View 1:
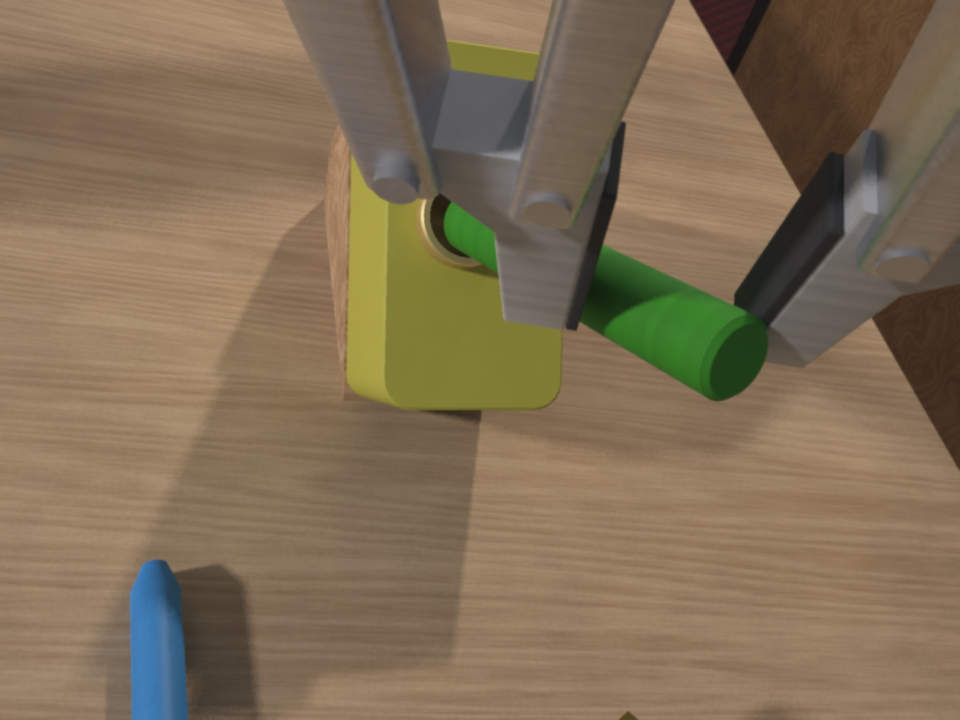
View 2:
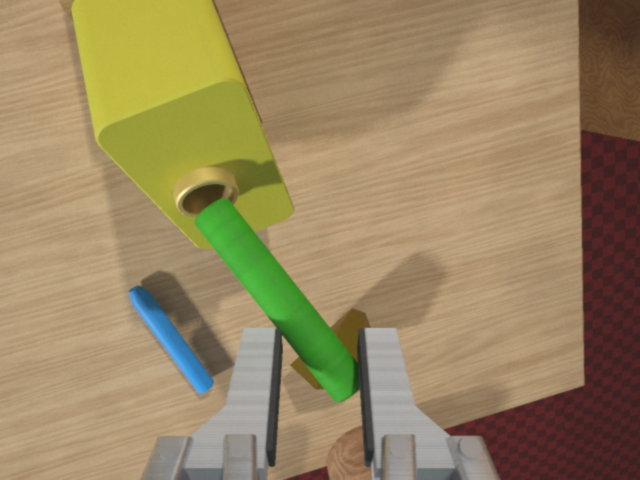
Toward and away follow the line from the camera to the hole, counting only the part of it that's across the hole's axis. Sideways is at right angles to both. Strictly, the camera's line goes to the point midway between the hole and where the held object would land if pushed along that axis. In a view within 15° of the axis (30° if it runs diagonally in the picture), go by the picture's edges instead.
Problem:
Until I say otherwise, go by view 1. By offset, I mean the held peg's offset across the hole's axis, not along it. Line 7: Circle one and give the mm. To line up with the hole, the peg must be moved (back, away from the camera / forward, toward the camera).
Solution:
Back, away from the camera, 0.7 mm
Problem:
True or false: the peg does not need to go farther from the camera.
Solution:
False
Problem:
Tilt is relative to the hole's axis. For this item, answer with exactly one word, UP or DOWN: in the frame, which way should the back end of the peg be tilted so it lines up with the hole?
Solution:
UP
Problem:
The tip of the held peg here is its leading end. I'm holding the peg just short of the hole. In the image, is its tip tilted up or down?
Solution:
Up
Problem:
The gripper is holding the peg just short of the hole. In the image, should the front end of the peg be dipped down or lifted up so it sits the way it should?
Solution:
down
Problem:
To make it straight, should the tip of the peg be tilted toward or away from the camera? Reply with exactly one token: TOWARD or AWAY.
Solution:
AWAY
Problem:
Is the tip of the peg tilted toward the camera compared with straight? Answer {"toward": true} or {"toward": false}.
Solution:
{"toward": true}
